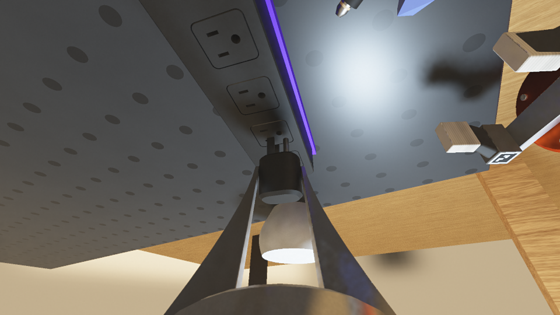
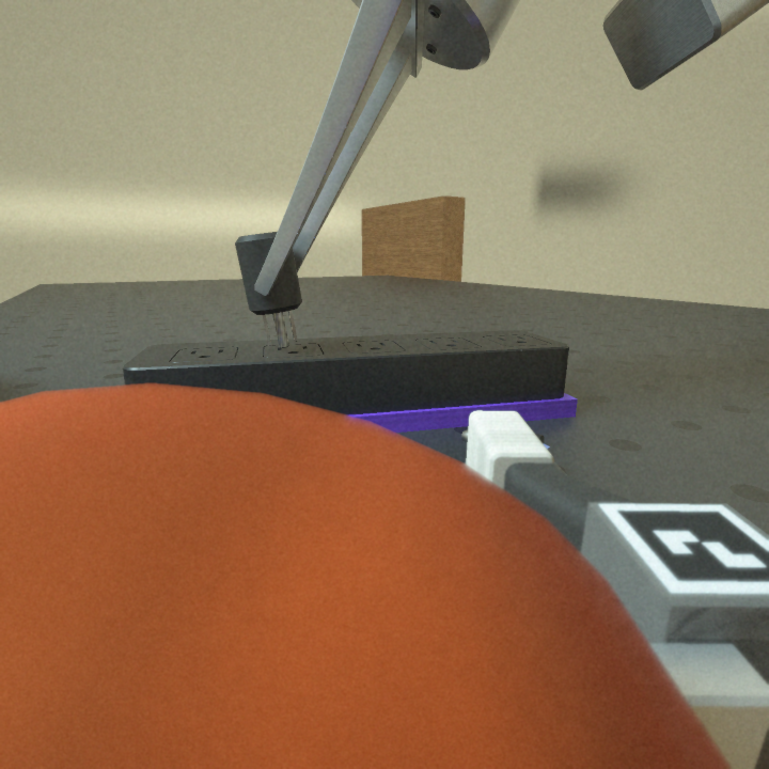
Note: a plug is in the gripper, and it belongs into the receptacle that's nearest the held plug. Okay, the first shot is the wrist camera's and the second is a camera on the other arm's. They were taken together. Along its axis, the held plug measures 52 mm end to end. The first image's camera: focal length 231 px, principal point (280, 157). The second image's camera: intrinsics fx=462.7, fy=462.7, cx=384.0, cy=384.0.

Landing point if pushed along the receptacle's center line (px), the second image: (284, 352)
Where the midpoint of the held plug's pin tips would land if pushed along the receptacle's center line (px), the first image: (279, 136)
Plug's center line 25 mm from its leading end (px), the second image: (273, 293)
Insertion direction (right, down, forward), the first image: [0.02, -0.81, 0.58]
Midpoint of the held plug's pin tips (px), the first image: (279, 140)

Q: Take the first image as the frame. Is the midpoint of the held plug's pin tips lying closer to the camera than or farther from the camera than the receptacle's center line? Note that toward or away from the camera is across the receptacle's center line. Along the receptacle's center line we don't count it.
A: Farther

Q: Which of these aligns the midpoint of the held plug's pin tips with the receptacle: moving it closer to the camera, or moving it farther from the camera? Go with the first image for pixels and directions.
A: Closer
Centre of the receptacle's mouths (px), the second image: (292, 350)

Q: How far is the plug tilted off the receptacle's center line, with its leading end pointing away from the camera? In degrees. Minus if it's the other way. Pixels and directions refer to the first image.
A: -7

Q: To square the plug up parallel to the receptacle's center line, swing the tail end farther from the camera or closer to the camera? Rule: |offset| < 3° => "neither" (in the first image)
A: Closer
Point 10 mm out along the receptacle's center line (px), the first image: (272, 143)
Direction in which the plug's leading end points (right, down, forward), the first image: [-0.03, -0.88, 0.47]
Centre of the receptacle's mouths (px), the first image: (272, 134)
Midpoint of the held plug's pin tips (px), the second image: (283, 344)

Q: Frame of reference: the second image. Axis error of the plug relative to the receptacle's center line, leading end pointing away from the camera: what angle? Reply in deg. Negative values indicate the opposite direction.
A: 0
